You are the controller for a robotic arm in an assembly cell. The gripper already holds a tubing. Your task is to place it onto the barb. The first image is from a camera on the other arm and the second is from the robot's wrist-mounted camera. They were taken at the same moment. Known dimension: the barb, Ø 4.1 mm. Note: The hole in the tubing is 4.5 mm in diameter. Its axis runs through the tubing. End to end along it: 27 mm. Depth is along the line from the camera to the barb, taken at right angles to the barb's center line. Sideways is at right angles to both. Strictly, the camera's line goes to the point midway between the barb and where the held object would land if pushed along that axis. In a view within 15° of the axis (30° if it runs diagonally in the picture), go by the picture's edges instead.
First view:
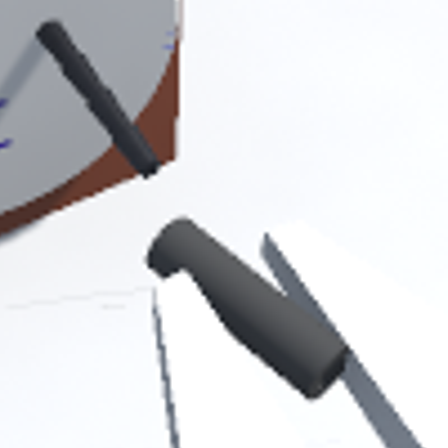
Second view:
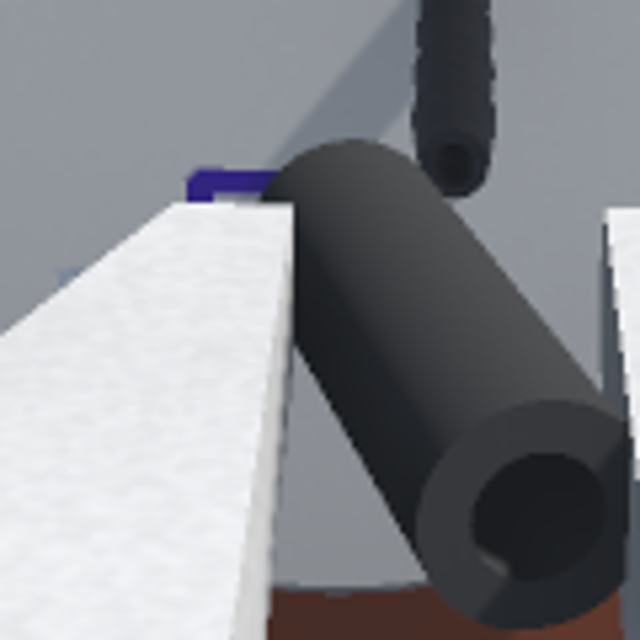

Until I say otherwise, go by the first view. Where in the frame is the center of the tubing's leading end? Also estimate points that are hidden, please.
(167,241)

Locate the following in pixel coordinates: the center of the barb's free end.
(150,169)

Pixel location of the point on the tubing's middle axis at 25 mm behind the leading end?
(317,364)

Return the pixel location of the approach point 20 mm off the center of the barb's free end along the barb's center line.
(230,278)

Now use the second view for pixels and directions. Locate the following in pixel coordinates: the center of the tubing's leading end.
(345,231)

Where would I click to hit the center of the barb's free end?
(453,165)

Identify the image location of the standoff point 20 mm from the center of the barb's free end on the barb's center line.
(453,333)

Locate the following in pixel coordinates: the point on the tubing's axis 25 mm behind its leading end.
(521,491)

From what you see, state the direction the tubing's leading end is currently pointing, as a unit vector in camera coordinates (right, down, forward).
[-0.27, -0.35, 0.90]

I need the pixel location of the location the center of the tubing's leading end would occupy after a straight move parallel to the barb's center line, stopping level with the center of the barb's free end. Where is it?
(355,140)

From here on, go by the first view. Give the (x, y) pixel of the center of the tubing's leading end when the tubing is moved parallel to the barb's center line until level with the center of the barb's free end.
(121,177)

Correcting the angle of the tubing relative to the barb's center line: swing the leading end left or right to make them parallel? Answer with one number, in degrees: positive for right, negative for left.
14

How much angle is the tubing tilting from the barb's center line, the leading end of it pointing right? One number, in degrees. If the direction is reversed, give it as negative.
-14

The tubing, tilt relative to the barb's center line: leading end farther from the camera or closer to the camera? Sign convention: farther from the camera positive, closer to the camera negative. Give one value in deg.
-6

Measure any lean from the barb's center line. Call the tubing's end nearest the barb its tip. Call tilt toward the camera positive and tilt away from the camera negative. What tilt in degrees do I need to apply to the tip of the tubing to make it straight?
-6°

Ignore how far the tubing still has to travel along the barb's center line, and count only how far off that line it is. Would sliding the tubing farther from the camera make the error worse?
No

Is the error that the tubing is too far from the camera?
No

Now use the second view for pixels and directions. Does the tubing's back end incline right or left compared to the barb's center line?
right

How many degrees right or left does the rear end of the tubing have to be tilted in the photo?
15° left.
